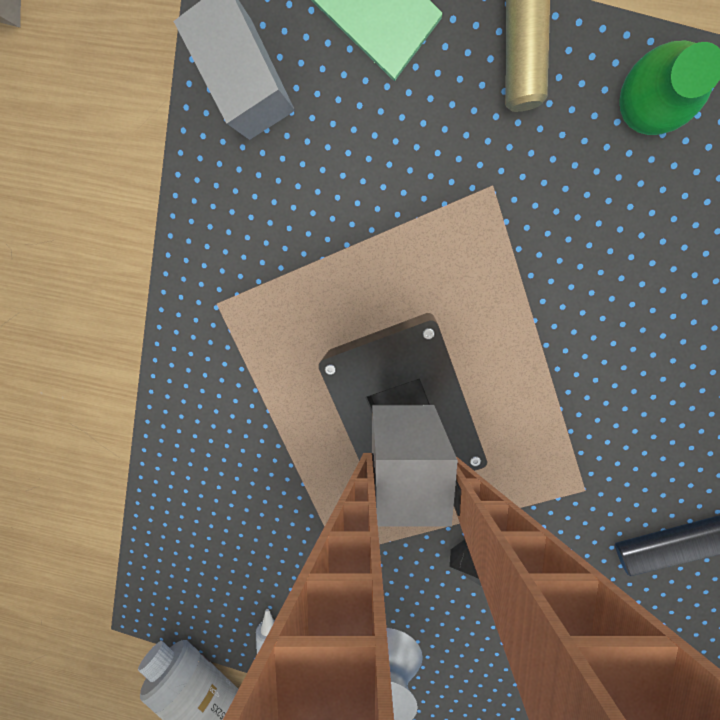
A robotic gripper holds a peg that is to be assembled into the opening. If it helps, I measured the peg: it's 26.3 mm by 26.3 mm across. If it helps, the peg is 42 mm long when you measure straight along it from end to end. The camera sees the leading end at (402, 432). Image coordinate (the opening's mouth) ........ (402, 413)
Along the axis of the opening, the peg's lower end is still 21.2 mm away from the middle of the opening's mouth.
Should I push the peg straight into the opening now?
Not yet. Swing the peg's rear end 6° to the left and 2° nearer to the camera, pivoting on its leading end. Twist it 22° anticlockwise, as seen from its rear end. Then slide it straight in.
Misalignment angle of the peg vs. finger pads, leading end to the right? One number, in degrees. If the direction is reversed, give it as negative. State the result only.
0
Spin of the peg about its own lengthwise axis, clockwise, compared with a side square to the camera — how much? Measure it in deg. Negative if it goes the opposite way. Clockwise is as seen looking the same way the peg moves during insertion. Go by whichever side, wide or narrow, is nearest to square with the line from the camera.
12
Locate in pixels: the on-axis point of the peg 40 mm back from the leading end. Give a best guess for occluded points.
(414, 490)
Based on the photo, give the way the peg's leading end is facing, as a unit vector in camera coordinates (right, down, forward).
[0.00, -0.31, 0.95]
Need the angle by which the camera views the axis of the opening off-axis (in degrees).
24°
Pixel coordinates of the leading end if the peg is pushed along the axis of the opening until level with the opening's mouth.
(402, 413)
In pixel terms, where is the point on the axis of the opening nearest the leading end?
(402, 432)
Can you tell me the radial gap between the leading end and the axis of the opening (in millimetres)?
0.1 mm
